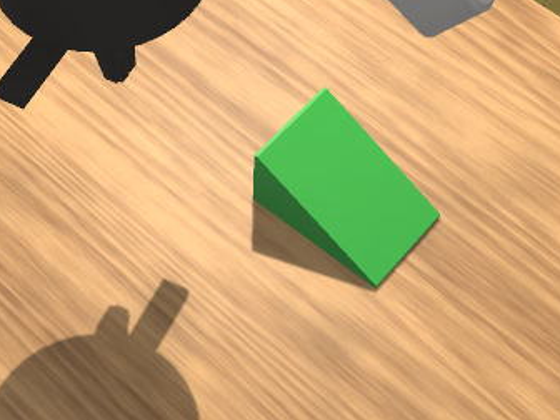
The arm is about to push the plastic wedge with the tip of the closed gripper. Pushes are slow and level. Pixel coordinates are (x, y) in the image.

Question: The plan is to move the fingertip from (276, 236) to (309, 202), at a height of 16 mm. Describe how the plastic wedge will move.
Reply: It slides along with almost no turn.
